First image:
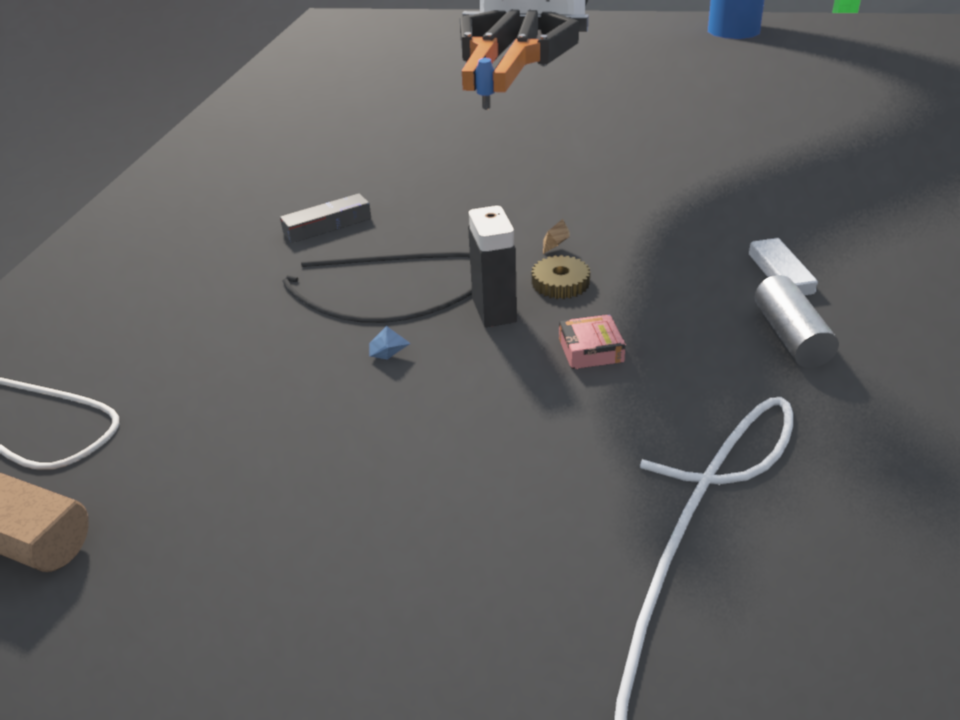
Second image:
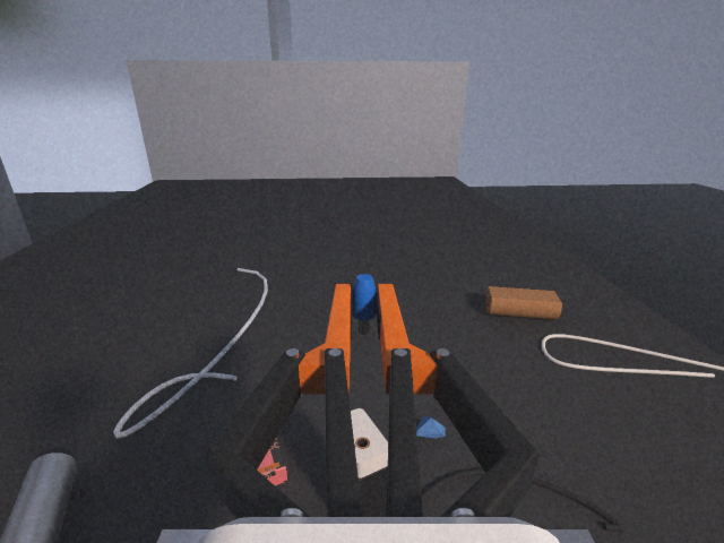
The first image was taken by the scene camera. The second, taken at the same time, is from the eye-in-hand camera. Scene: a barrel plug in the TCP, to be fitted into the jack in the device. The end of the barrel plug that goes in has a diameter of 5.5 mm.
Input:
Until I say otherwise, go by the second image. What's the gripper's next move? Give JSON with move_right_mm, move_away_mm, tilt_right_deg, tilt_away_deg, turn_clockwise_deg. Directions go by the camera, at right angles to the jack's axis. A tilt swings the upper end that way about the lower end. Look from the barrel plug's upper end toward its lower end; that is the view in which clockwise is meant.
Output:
{"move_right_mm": 0.0, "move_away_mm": -0.2, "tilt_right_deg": 0, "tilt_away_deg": 0, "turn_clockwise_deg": 0}
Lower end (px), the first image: [486, 108]
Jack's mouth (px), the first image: [490, 215]
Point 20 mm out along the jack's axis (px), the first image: [489, 189]
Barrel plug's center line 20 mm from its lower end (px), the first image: [485, 78]
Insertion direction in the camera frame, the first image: [0.05, 0.79, 0.61]
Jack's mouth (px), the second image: [362, 443]
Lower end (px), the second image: [363, 332]
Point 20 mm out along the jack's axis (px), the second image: [362, 417]
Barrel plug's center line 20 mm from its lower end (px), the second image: [364, 298]
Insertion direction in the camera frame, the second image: [0.00, 0.90, 0.43]
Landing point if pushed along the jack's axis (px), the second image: [362, 442]
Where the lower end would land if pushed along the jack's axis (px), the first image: [490, 215]
